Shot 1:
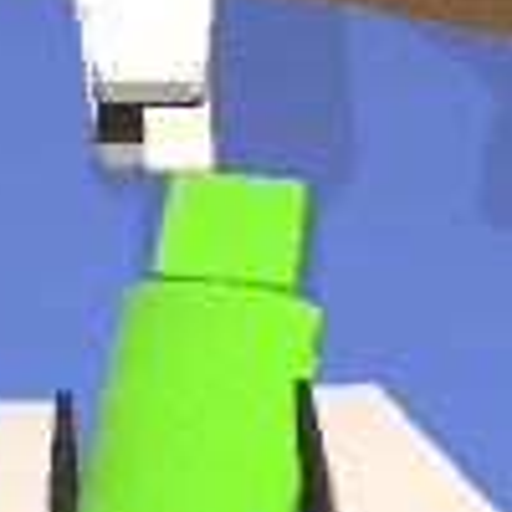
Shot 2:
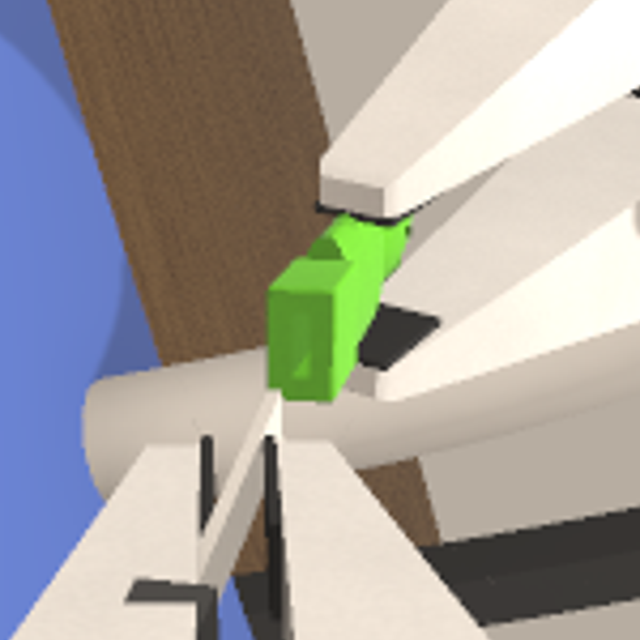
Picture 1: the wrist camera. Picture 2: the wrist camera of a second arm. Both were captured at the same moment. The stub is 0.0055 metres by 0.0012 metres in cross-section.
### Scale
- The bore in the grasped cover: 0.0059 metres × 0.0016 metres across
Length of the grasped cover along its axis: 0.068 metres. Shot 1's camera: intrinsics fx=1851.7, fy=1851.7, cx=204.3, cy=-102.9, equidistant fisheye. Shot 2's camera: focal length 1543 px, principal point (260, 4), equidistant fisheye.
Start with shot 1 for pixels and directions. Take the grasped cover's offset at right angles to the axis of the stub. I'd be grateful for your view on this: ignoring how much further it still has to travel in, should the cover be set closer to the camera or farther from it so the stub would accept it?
farther
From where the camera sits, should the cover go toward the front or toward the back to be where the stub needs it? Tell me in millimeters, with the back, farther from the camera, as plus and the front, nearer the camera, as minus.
+1.0 mm
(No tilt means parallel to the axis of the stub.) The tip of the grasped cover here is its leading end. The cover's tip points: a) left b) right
b
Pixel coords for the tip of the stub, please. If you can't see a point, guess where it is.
(179, 169)
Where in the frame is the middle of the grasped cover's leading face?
(237, 201)
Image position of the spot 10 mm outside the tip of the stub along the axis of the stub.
(184, 254)
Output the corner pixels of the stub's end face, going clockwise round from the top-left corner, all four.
(146, 164), (213, 163), (213, 173), (146, 175)
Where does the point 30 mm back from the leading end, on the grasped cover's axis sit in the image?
(188, 492)
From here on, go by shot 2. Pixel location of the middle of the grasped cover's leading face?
(300, 345)
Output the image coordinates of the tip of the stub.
(276, 416)
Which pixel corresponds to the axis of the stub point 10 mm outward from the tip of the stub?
(297, 366)
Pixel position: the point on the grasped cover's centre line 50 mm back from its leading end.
(380, 235)
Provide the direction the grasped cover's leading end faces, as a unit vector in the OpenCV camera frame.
[-0.22, 0.05, -0.97]
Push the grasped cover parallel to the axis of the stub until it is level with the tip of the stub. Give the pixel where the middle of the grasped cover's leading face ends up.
(289, 372)
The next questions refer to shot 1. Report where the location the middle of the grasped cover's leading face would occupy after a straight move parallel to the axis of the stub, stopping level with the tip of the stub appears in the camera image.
(233, 156)
